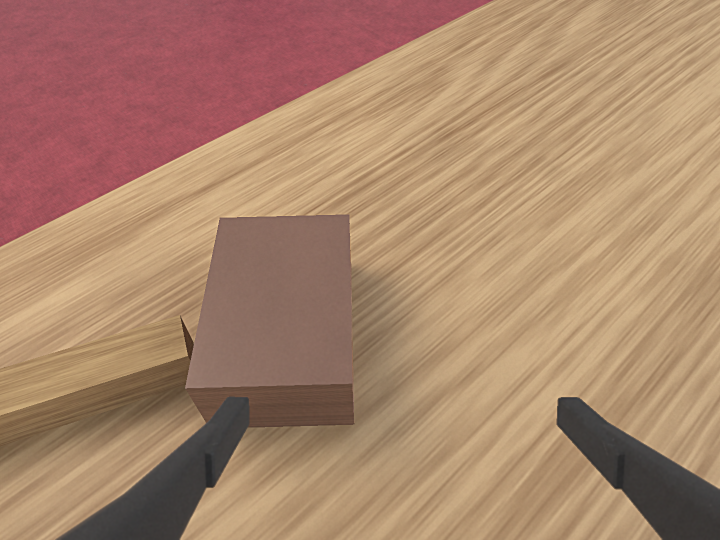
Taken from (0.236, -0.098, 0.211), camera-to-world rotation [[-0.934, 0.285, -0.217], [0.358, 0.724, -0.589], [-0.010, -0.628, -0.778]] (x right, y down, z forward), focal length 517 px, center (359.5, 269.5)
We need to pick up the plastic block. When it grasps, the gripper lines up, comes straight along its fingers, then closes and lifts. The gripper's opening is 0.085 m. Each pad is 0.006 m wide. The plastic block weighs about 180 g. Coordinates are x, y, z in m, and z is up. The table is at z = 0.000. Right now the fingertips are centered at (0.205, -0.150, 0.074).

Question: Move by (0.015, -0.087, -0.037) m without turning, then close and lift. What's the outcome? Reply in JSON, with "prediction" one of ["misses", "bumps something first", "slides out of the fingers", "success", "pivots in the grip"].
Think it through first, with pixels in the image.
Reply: Open fingertips: (182, 279) and (381, 278)
Their height above the table: 0.037 m
Way in: clear.
The fingers overlap it by 0.004 m from their tips.
Width at the pads: 0.060 m
Once gripped, the pads press on it head-on.
Weight: about 180 g
Center of mass: (283, 315)
The pads can hold that.
Answer: {"prediction": "success"}
